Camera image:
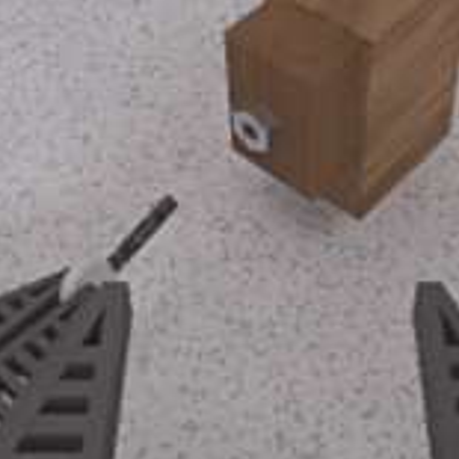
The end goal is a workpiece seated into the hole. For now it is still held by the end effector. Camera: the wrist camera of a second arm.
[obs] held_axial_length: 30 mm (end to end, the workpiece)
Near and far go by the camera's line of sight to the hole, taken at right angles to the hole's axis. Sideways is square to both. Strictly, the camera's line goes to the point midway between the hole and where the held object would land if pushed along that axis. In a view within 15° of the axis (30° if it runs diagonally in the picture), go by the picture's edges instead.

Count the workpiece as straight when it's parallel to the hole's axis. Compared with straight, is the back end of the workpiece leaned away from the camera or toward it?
Away from the camera
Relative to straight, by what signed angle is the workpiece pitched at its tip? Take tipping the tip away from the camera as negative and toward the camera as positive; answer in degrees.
+5°
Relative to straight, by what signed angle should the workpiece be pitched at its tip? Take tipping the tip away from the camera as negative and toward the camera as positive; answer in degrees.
-5°
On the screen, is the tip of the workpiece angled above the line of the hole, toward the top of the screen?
Yes
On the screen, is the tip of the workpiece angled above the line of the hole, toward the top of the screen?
Yes
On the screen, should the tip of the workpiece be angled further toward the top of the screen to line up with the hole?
No
